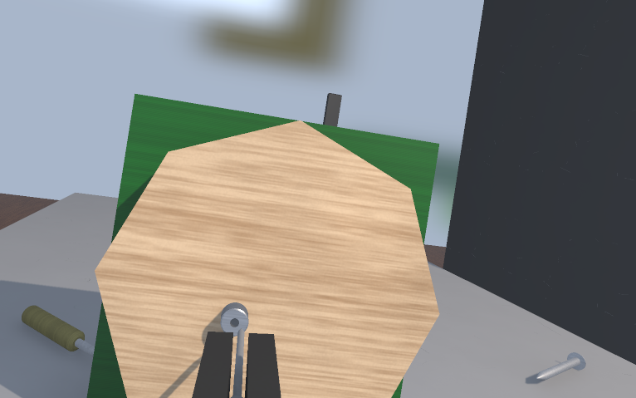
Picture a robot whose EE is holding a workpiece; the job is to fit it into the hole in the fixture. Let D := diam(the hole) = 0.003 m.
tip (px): (241, 328)
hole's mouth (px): (234, 322)
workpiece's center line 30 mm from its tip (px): (238, 378)
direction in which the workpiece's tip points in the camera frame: [-0.05, -0.01, 1.00]
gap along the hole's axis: 4 mm
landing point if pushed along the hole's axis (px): (241, 323)
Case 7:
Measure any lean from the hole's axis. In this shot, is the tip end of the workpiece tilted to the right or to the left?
It's tilted to the right.
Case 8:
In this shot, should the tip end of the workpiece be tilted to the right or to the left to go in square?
It should be tilted to the left.
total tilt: 2.3°
